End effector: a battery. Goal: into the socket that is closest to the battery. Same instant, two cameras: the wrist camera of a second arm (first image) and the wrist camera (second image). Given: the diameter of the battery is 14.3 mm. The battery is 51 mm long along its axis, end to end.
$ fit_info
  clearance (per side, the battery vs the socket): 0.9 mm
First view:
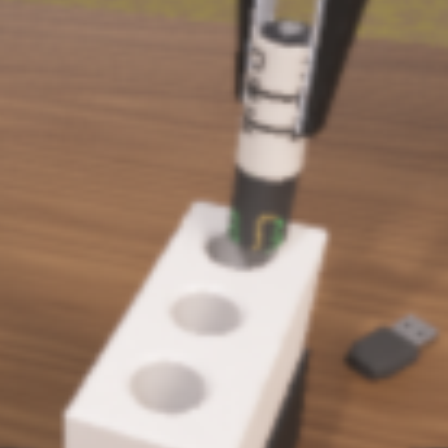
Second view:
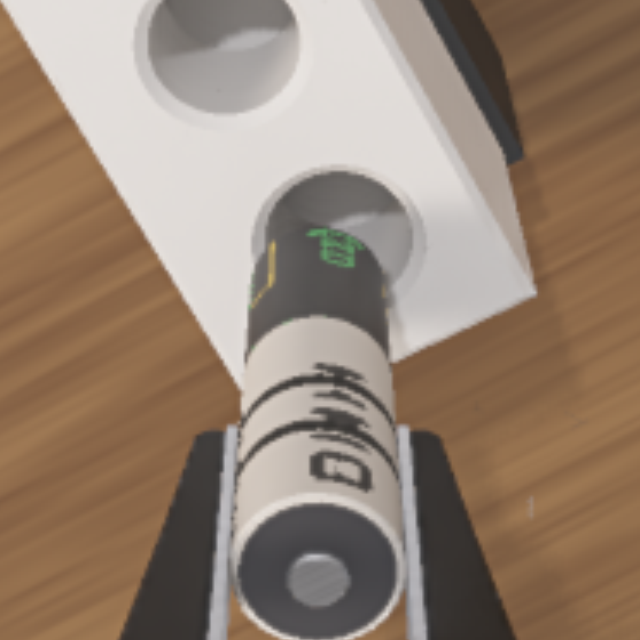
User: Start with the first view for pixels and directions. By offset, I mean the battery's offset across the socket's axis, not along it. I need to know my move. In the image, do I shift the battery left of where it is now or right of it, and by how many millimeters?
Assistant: Left of it, 3.7 mm
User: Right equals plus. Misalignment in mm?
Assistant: 3.7 mm
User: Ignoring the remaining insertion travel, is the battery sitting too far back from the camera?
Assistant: Yes.
